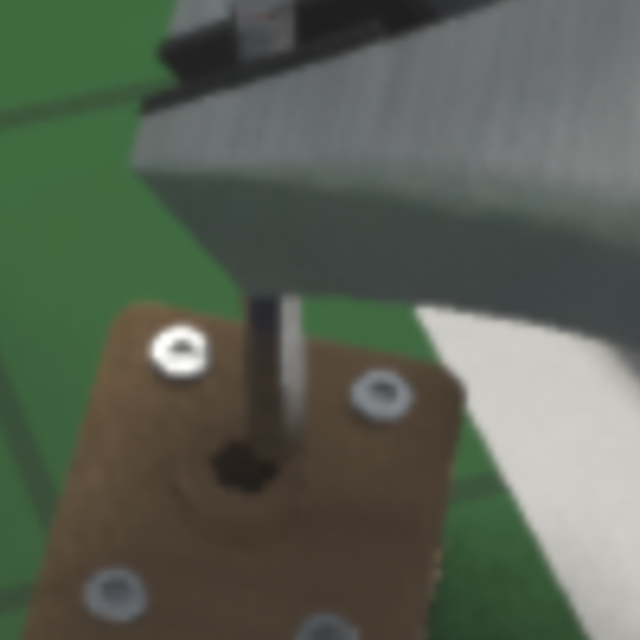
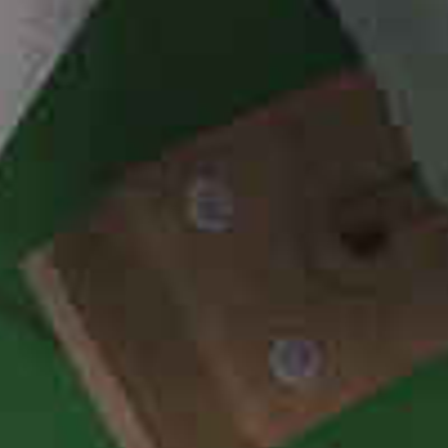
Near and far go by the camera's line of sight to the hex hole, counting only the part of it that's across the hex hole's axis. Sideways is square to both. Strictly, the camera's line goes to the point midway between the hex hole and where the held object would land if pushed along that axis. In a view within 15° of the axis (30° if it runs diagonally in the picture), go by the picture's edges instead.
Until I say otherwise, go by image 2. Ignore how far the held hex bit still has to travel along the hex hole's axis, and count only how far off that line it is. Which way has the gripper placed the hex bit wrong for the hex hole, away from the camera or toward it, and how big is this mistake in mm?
Toward the camera, 1.2 mm.

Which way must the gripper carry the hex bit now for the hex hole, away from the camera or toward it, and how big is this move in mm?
Away from the camera, 1.2 mm.

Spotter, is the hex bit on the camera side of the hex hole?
Yes

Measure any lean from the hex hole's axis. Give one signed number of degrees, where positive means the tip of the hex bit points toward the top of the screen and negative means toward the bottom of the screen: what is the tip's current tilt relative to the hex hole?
5

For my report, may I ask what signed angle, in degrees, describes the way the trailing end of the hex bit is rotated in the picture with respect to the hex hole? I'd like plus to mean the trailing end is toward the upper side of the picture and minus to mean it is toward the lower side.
-5°

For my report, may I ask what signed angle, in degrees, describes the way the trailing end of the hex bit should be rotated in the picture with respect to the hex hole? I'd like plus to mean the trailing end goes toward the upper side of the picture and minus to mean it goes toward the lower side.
+5°

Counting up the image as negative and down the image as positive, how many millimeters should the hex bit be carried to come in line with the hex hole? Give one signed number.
+1.9 mm
